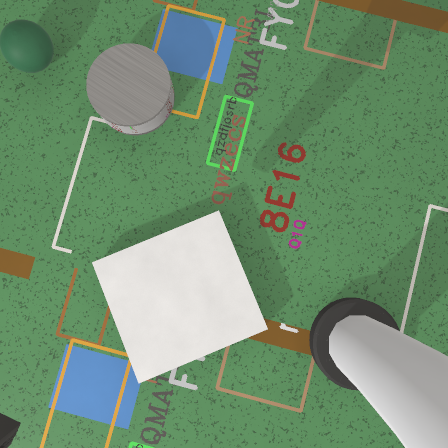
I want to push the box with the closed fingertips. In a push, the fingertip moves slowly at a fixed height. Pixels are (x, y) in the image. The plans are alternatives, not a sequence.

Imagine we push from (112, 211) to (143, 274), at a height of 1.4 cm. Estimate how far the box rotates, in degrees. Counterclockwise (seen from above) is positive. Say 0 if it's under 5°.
12

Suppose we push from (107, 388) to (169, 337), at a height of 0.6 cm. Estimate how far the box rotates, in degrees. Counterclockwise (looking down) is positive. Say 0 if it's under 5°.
16

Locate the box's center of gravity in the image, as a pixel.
(180, 294)

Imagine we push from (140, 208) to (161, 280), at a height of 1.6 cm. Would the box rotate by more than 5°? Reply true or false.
true

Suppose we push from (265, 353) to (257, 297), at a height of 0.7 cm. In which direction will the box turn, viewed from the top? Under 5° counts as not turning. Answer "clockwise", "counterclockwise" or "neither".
counterclockwise

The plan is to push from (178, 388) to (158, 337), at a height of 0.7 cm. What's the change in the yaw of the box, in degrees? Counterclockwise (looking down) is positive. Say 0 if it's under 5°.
-16
